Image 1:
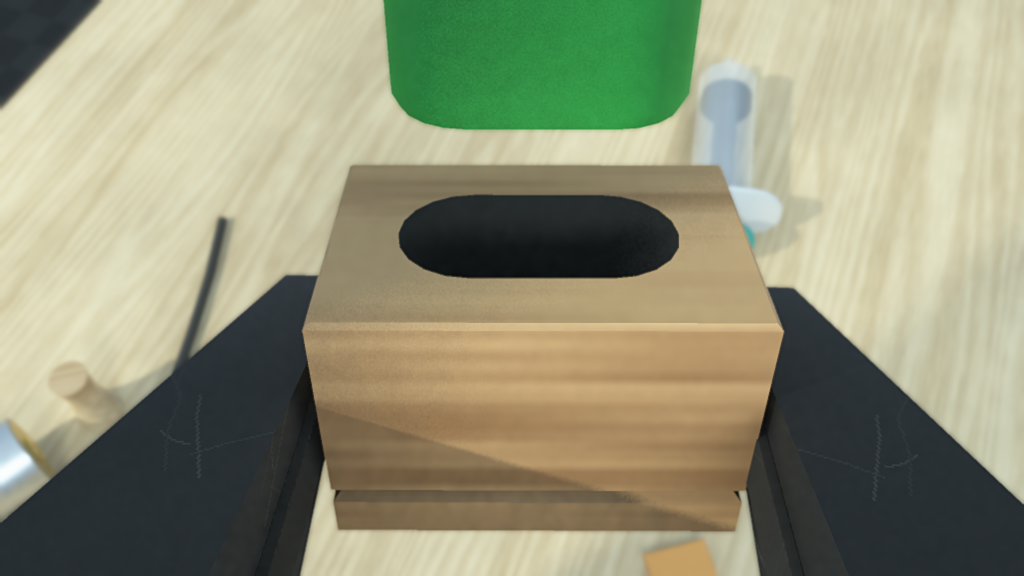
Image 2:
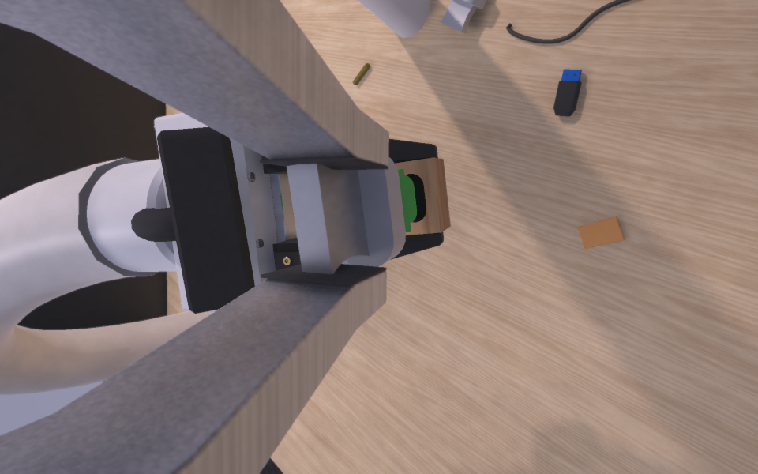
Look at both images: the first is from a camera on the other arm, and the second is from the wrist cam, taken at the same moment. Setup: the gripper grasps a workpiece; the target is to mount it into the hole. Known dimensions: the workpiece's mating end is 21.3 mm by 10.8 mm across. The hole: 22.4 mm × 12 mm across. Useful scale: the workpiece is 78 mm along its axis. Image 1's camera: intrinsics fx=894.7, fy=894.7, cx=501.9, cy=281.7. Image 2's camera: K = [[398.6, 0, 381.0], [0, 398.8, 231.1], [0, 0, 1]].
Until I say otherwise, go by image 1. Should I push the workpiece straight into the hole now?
Yes. It's lined up and straight, so guide it straight in.

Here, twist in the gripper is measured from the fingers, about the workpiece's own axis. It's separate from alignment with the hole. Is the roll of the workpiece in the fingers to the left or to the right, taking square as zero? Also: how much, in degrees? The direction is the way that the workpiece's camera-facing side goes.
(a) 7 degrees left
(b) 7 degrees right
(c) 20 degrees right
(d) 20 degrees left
b
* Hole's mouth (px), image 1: (538, 233)
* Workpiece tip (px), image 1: (539, 96)
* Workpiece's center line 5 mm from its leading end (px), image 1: (540, 29)
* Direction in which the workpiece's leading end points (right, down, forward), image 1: [0.00, 0.80, 0.60]
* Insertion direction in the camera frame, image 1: [0.00, 0.80, 0.60]
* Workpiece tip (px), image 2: (404, 199)
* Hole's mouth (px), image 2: (412, 198)
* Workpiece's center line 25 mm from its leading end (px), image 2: (383, 204)
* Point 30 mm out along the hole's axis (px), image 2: (390, 203)
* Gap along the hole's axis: 12.0 mm
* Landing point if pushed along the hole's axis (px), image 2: (411, 197)
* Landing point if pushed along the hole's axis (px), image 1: (535, 235)
